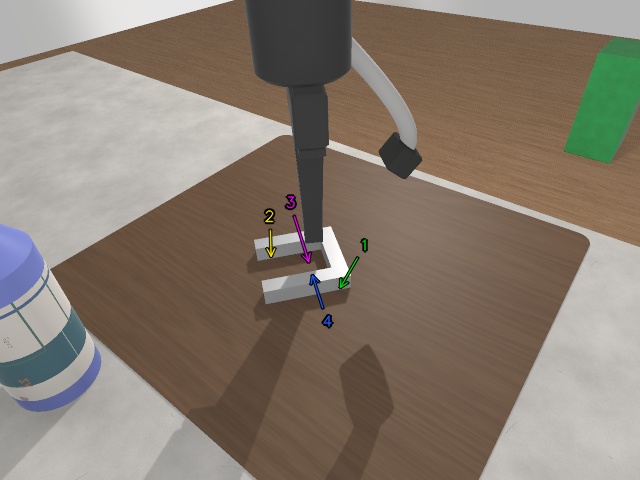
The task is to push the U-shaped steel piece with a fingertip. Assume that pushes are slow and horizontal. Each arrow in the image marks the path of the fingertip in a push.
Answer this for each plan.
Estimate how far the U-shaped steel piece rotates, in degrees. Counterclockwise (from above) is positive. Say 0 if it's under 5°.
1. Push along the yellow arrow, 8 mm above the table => 21
